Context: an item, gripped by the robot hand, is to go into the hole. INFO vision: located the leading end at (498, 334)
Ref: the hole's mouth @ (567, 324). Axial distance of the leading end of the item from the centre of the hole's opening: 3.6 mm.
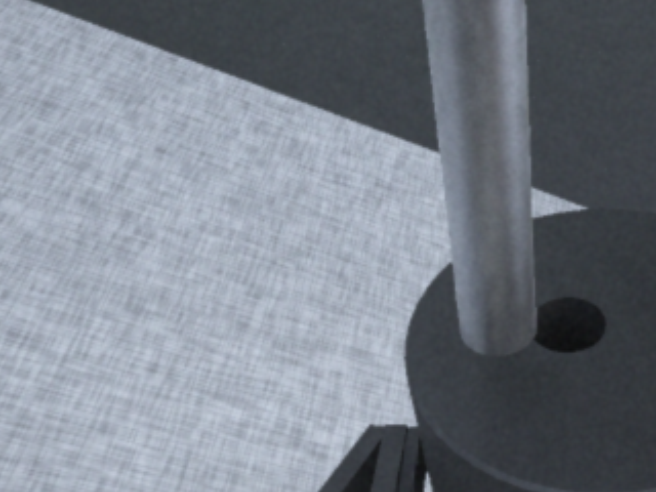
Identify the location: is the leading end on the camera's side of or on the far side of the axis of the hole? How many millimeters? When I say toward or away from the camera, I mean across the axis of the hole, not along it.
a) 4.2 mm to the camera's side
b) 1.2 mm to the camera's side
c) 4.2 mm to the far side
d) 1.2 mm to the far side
a
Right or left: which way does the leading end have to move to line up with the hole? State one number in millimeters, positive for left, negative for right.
-6.3
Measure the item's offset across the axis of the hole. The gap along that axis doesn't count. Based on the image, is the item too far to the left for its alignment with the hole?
Yes
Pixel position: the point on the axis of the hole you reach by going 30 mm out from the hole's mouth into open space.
(557, 25)
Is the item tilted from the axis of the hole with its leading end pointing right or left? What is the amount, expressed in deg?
1 deg left
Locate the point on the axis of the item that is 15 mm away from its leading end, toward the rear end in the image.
(488, 194)
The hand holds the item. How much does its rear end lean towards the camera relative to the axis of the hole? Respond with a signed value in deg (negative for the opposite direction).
-1
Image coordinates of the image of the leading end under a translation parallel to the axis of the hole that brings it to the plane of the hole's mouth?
(501, 361)
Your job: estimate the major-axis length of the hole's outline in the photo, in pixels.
77
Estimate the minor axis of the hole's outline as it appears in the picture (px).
55
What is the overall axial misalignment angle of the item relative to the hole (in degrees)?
2
